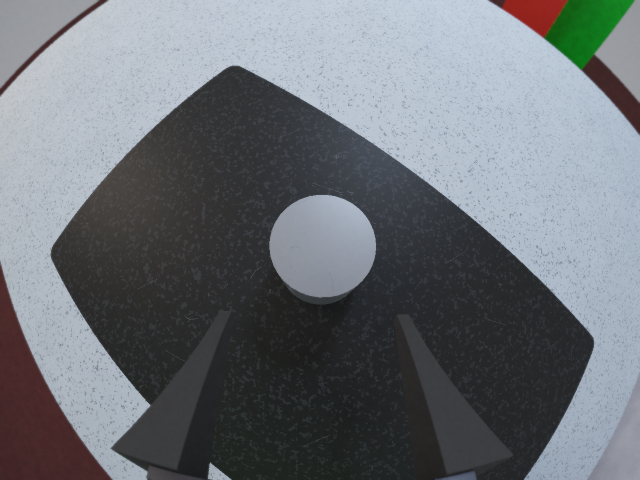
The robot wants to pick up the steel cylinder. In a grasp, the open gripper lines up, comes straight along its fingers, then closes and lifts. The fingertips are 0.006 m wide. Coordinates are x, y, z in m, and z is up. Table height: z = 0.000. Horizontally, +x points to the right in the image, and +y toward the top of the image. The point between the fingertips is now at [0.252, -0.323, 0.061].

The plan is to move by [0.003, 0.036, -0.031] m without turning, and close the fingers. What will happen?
It's held firmly, and lifts cleanly.

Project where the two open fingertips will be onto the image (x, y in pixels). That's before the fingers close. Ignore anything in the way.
[253, 261] and [384, 263]

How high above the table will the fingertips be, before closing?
0.030 m
